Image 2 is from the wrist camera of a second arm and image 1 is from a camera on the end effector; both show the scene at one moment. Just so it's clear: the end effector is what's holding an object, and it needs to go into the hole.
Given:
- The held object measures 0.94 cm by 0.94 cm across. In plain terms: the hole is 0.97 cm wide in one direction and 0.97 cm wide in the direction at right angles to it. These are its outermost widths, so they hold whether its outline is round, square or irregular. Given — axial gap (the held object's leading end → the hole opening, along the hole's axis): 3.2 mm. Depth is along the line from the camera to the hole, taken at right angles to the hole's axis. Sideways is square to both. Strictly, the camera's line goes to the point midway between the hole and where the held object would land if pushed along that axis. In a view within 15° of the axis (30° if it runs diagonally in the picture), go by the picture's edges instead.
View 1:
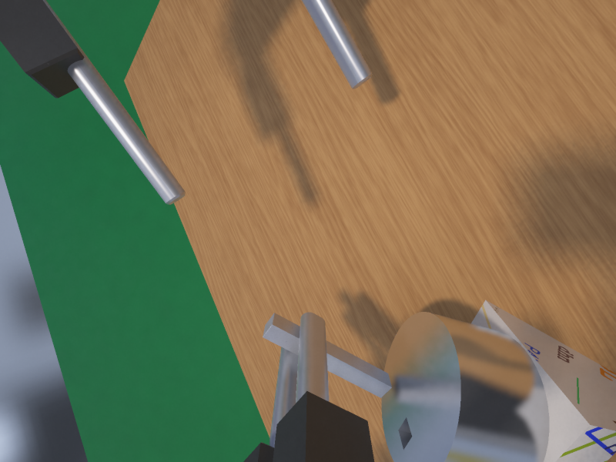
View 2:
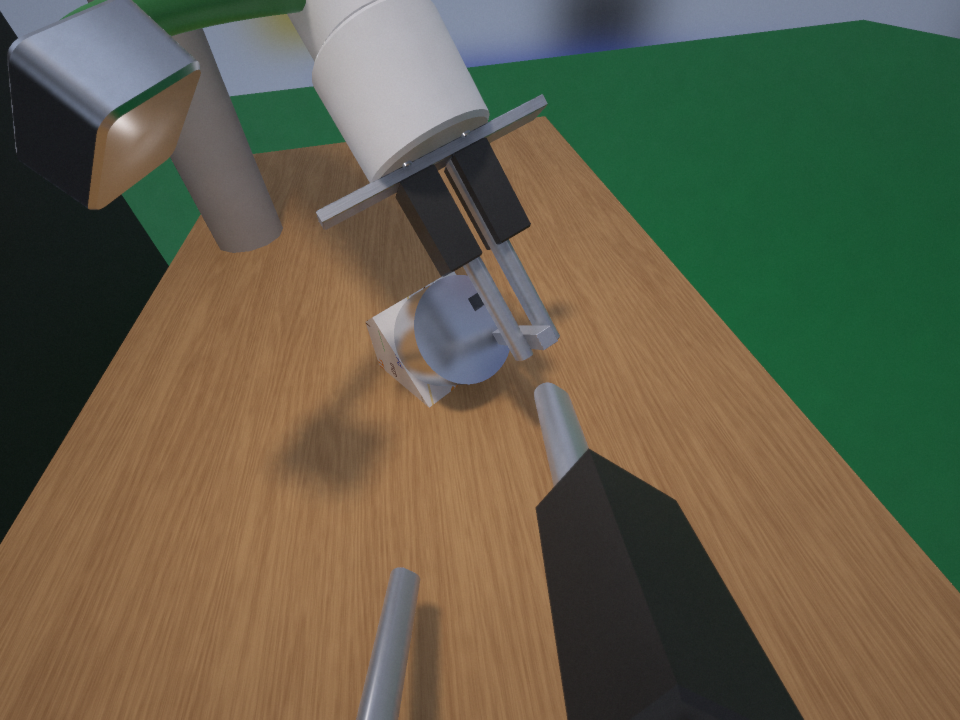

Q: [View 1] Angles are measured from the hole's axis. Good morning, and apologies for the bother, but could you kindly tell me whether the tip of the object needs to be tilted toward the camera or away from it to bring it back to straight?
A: Toward

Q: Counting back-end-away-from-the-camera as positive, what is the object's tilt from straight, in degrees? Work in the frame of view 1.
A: -11 degrees

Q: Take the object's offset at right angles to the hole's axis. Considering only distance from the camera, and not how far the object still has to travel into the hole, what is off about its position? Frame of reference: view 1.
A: It is too far from the camera

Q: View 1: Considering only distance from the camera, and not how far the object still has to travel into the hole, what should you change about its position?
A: Move it closer to the camera

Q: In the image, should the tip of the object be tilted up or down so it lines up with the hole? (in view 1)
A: up

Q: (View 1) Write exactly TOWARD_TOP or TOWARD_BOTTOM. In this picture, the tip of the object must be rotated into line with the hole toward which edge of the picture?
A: TOWARD_TOP

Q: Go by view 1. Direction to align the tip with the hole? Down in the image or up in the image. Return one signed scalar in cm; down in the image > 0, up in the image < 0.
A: 1.9

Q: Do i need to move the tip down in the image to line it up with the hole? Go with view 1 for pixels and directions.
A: yes
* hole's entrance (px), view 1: (405, 433)
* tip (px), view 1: (385, 385)
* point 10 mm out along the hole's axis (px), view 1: (385, 428)
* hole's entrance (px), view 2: (476, 301)
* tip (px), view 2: (500, 335)
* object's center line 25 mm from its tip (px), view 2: (513, 335)
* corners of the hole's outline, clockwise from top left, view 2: (467, 298), (478, 292), (485, 304), (475, 311)
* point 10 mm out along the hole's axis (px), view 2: (484, 298)
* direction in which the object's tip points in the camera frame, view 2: [-0.28, -0.07, 0.96]
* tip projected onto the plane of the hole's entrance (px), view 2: (498, 335)
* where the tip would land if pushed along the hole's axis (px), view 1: (390, 387)
